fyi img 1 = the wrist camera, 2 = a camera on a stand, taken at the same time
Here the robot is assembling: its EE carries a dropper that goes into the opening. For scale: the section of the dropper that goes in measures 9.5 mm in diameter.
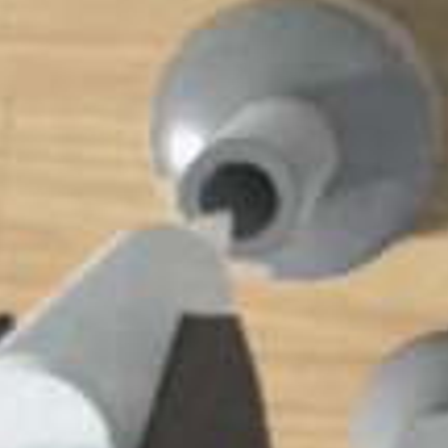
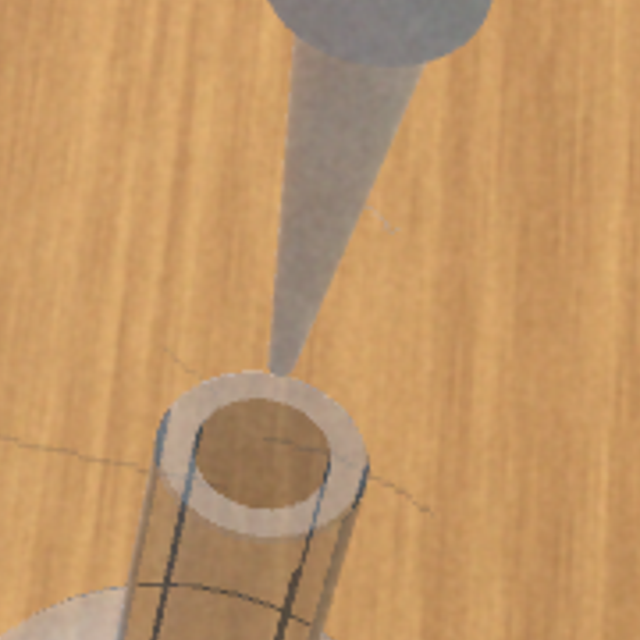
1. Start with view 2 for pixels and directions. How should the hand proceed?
It's lined up and straight, so slide it straight in.
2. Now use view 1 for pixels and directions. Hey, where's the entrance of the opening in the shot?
(239,200)
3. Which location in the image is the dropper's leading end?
(224,218)
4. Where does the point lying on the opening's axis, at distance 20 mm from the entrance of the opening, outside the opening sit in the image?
(210,233)
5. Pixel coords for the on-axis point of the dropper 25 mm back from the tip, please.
(186,263)
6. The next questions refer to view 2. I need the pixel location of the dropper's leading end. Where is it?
(280,366)
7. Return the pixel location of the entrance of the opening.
(262,453)
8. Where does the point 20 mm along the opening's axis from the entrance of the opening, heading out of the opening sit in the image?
(306,276)
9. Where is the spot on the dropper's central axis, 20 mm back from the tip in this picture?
(327,177)
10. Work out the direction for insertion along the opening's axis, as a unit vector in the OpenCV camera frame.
[-0.02, 0.52, 0.86]
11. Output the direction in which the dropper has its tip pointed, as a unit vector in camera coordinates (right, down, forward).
[-0.02, 0.51, 0.86]
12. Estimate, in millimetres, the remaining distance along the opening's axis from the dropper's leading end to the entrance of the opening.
10 mm
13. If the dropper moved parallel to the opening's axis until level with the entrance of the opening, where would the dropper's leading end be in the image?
(259,452)
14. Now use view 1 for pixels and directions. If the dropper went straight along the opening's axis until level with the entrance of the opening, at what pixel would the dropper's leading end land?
(238,202)
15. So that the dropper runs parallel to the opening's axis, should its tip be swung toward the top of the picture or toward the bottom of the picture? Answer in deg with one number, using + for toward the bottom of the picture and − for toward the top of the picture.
0
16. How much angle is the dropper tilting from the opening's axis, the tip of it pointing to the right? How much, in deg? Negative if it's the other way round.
0
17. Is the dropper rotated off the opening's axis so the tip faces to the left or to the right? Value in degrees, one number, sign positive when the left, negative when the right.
0
